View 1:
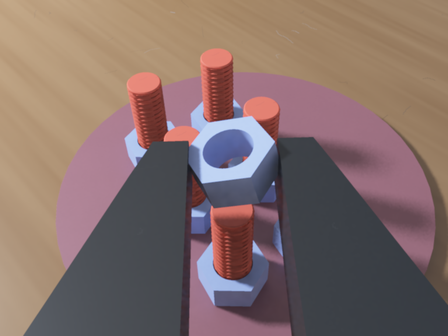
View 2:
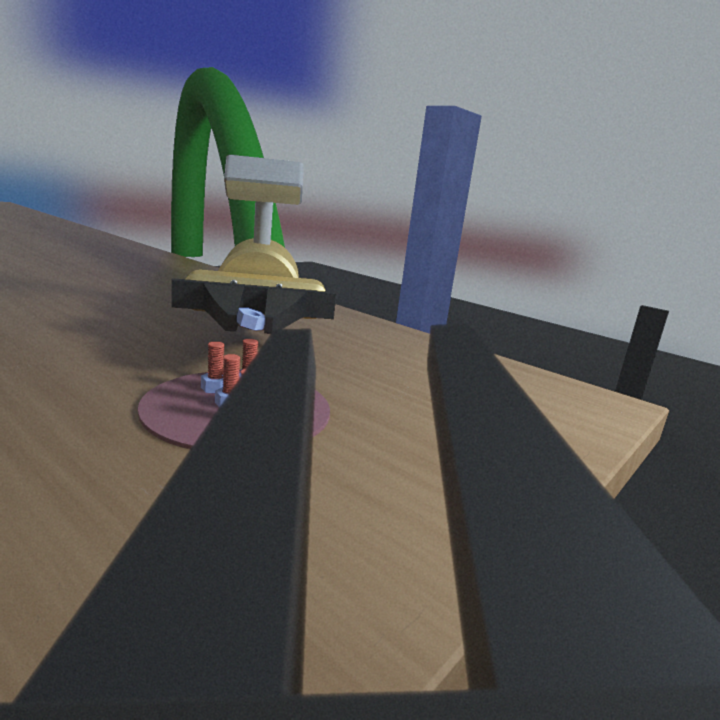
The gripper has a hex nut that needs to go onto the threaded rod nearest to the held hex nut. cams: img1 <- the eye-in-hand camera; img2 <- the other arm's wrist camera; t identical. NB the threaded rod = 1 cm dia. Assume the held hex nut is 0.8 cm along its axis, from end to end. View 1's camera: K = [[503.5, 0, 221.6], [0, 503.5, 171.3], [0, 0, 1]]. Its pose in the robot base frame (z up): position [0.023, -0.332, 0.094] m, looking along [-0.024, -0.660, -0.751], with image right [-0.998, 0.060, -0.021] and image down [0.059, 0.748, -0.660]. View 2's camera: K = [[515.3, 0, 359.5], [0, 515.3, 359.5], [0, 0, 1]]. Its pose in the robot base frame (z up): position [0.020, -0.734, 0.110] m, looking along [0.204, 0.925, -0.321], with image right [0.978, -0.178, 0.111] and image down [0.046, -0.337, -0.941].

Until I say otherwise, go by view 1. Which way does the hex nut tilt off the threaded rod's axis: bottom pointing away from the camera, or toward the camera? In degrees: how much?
away, 1°

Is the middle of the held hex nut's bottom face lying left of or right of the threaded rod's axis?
right

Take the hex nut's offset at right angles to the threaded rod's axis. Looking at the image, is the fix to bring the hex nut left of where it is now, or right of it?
The fix is to bring it left.

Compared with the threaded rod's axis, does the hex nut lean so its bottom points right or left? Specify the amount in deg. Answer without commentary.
right, 14°

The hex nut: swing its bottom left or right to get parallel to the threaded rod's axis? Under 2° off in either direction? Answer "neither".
left
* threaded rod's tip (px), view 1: (232, 209)
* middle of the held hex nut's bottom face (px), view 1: (238, 175)
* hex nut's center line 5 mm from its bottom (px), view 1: (232, 159)
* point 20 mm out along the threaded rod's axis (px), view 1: (231, 147)
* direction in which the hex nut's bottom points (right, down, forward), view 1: [0.25, 0.63, 0.73]
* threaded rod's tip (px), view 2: (250, 341)
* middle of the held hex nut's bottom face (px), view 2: (249, 325)
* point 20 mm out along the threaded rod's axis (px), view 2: (251, 311)
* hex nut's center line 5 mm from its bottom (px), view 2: (251, 318)
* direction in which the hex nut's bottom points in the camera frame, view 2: [-0.34, 0.90, 0.27]
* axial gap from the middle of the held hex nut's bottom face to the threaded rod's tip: 11.0 mm
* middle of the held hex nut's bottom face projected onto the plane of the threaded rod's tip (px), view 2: (248, 341)
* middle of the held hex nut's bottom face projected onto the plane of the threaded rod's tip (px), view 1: (237, 207)
